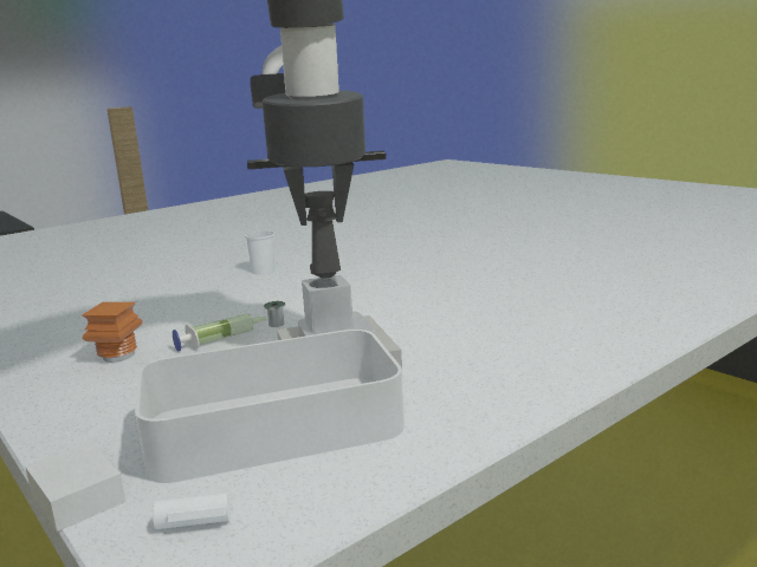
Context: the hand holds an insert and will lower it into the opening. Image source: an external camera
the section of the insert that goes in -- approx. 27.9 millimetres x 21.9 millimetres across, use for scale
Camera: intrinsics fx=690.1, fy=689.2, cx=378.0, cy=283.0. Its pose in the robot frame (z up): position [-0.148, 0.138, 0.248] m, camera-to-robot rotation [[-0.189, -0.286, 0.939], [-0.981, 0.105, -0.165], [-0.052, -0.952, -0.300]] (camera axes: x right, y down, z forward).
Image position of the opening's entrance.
[325, 282]

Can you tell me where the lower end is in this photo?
[326, 276]

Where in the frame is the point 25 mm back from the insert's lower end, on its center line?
[324, 248]

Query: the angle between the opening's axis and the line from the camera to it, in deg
72.9

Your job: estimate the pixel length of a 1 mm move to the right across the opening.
1.2

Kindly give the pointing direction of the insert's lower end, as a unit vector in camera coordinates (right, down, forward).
[0.06, 0.95, 0.29]

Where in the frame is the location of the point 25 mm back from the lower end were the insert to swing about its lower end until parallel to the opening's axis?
[324, 248]

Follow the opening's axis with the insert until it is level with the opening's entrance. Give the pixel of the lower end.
[327, 280]

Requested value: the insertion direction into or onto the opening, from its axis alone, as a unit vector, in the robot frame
[0.00, 0.00, -1.00]

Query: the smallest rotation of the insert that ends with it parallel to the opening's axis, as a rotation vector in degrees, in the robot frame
[0, -1, 0]

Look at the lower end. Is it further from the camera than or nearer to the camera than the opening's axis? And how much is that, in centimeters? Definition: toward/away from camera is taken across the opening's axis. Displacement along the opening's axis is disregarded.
Can't tell exactly from this view: probably between 0.5 cm nearer and 1.0 cm further. A closer look or another angle would help.

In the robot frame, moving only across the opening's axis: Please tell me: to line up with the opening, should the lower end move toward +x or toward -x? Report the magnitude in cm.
Unclear from this view: somewhere between 1.1 cm -x and 0.3 cm +x. A closer look or another angle would help.

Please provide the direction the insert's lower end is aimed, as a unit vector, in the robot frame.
[-0.01, 0.00, -1.00]

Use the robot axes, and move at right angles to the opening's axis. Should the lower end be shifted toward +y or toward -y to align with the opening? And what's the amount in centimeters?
0.2 cm +y

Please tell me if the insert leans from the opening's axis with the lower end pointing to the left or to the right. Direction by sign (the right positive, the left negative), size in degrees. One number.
+0.3
